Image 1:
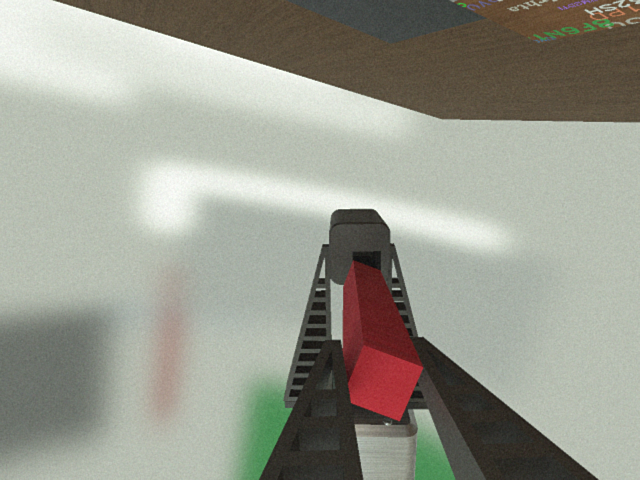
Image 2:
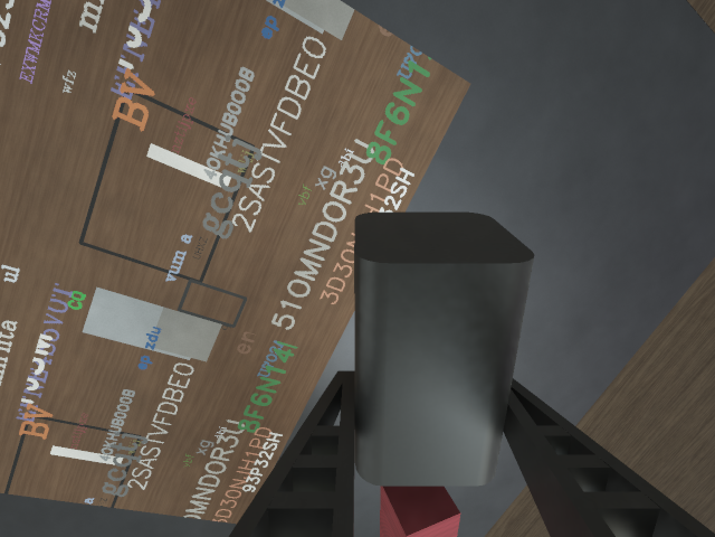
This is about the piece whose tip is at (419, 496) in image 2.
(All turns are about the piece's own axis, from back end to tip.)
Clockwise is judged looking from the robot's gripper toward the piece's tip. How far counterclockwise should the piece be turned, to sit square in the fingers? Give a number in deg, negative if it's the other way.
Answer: +21

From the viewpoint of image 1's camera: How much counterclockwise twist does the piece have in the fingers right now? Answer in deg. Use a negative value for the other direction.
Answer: -21

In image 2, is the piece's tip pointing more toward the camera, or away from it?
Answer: Toward

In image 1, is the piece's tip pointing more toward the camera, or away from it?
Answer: Away

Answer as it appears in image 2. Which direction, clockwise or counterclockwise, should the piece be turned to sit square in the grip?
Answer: Clockwise
